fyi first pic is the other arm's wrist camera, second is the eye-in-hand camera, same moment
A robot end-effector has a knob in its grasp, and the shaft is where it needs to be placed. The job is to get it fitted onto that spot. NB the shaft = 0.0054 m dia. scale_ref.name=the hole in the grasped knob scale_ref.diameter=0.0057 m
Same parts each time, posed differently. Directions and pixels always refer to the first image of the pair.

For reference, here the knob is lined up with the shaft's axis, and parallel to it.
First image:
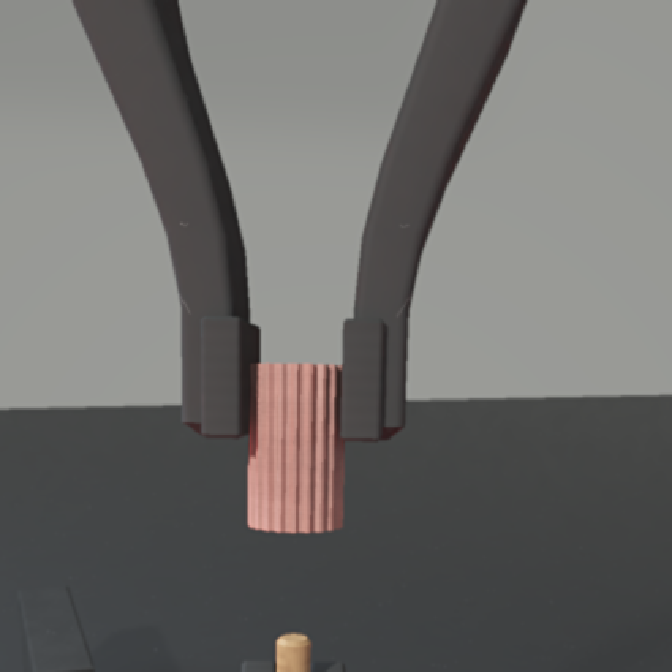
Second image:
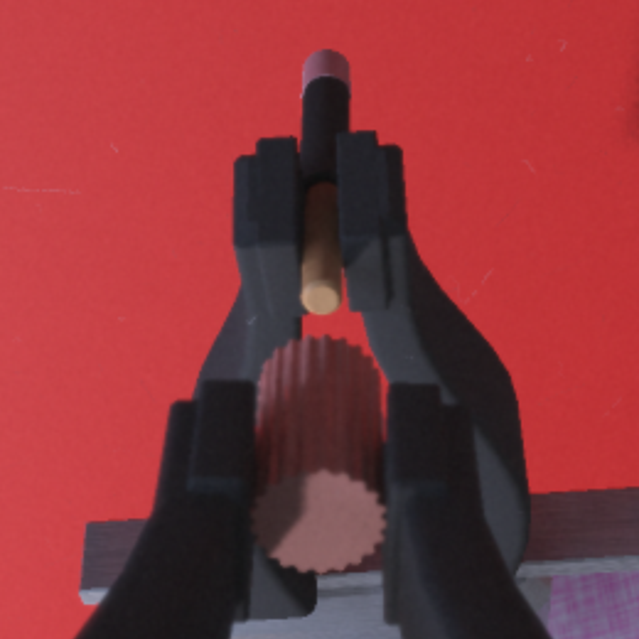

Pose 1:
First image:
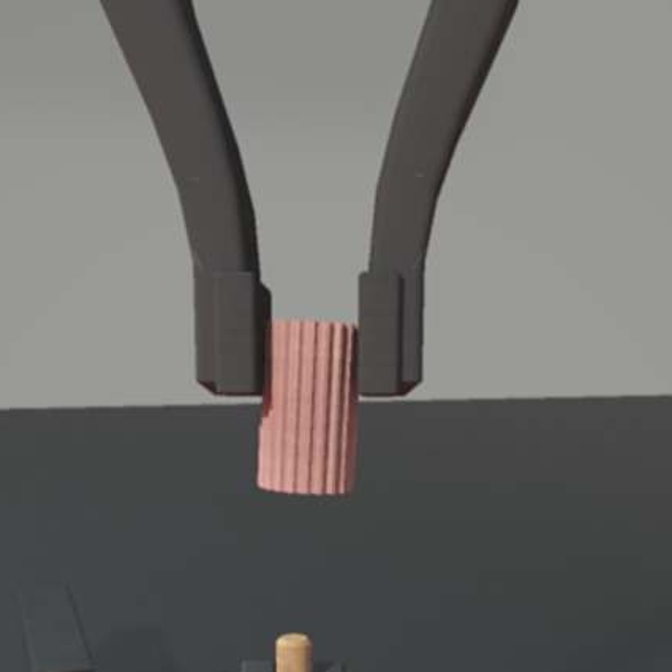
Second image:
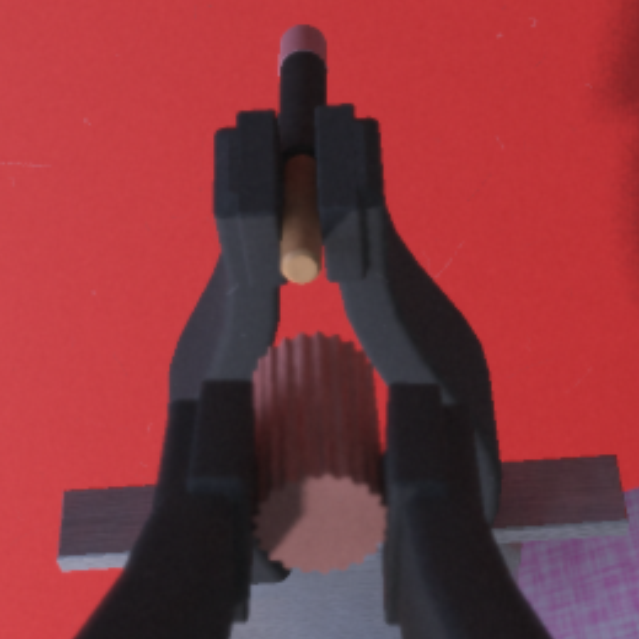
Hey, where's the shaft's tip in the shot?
[294, 637]

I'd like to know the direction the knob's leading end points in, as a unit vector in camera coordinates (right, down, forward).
[-0.05, 0.97, 0.22]

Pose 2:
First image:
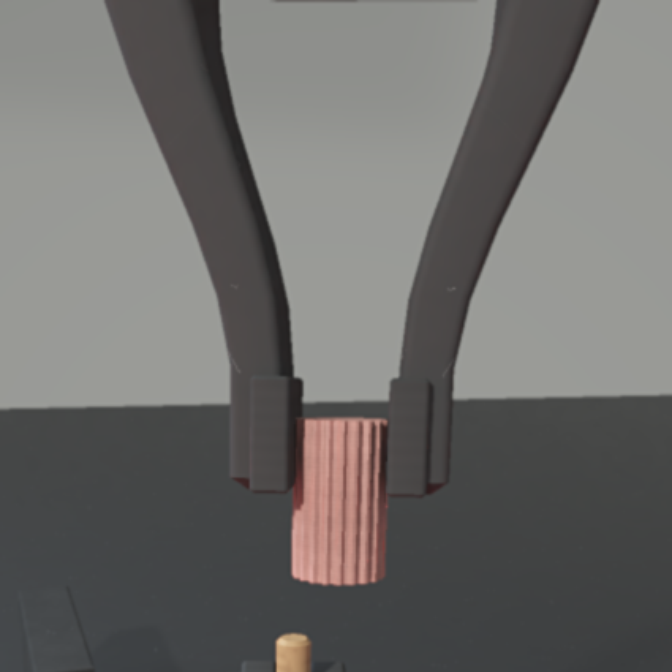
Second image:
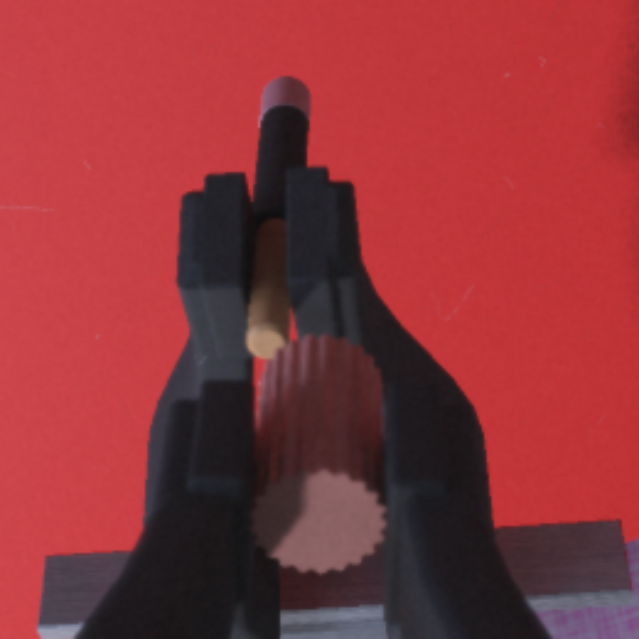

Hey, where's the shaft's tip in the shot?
[294, 637]

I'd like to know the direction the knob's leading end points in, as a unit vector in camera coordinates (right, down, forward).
[-0.02, 0.98, 0.20]

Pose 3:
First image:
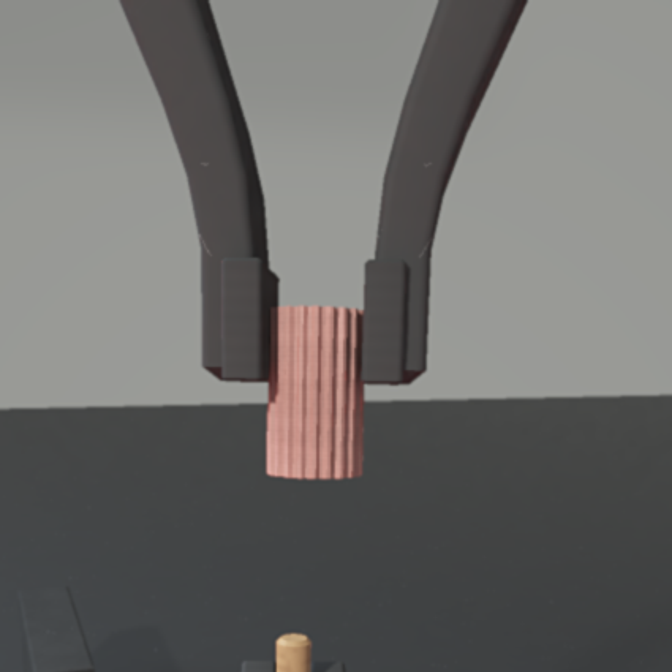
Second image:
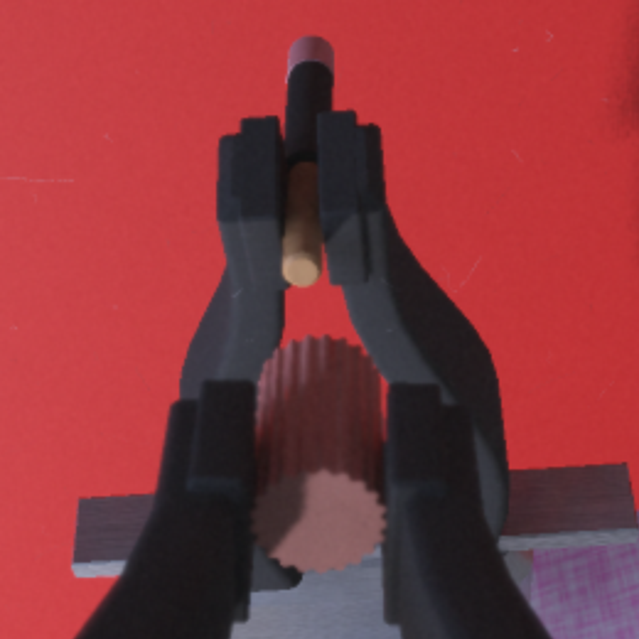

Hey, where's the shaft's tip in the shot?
[294, 637]

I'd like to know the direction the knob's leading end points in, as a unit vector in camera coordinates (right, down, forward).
[-0.02, 0.98, 0.20]

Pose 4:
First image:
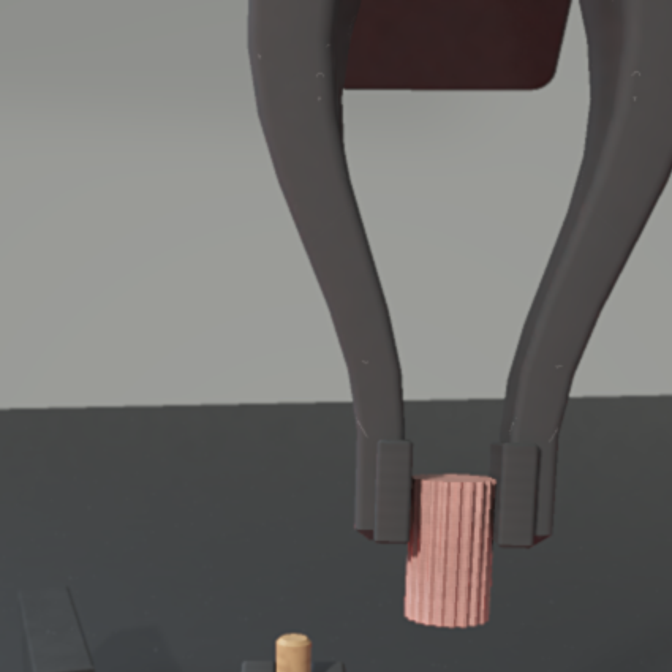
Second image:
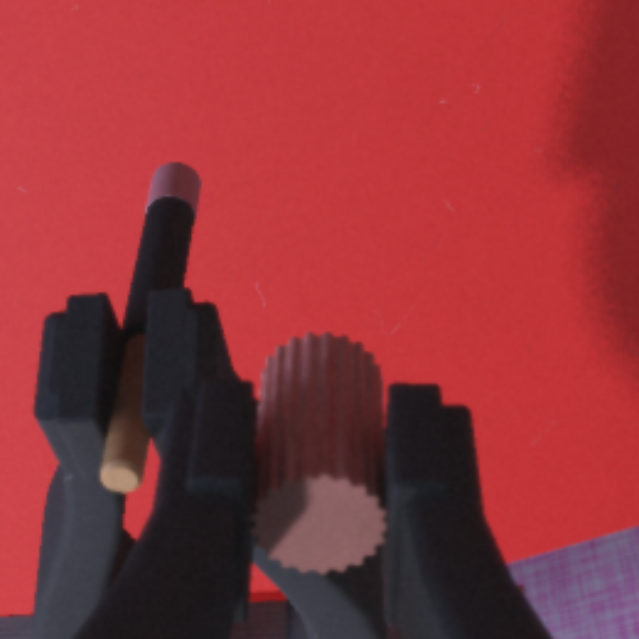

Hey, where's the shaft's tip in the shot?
[294, 637]

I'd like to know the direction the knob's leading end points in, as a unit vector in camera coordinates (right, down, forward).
[-0.02, 0.98, 0.20]
